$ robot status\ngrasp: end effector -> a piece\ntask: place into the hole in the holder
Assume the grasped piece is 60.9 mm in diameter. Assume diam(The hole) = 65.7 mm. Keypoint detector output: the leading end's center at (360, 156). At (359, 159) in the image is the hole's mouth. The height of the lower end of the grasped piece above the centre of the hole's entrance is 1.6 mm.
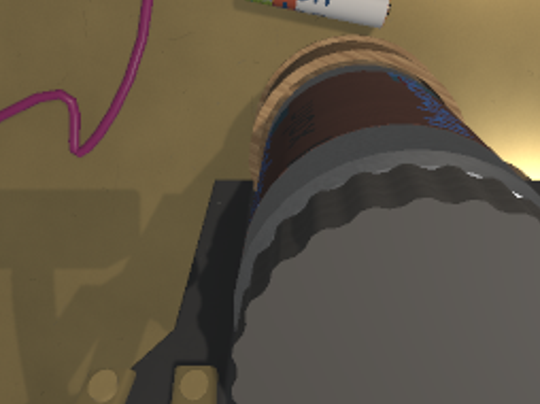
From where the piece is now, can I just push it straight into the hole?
No. Tilt the piece's rear end 3 deg towards the camera, pivoting on its leading end. Then push it straight in.
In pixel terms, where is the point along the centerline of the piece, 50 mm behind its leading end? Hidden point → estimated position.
(385, 238)
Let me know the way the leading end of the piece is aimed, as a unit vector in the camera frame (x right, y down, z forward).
[-0.02, -0.24, 0.97]
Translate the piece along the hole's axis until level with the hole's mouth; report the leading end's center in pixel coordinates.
(359, 155)
